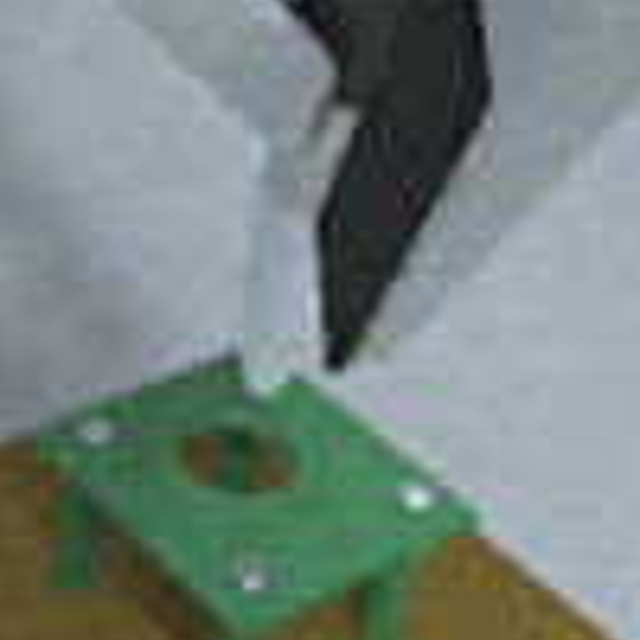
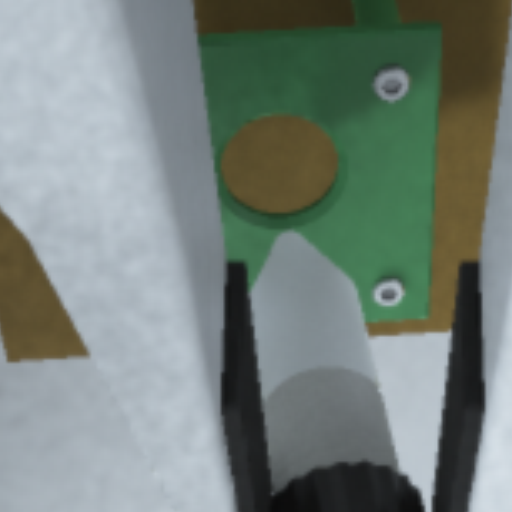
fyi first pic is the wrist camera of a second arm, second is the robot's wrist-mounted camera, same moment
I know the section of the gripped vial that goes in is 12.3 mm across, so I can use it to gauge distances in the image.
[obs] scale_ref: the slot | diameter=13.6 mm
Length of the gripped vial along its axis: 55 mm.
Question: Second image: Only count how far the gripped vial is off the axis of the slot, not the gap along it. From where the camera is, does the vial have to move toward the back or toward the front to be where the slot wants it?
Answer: front

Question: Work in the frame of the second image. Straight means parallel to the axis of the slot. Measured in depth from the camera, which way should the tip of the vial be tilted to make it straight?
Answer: Away from the camera

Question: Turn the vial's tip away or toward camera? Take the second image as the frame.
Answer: away

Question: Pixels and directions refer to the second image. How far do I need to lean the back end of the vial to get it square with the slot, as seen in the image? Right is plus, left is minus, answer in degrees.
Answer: -3°
